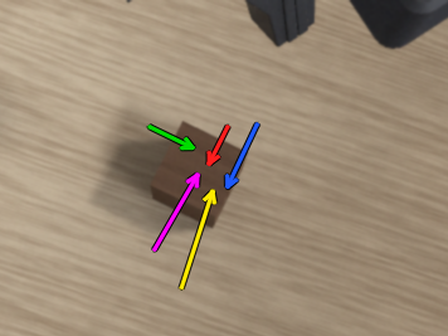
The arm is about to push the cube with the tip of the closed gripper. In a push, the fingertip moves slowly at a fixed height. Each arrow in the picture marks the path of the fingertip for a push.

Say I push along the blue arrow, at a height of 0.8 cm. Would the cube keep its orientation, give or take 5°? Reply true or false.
false
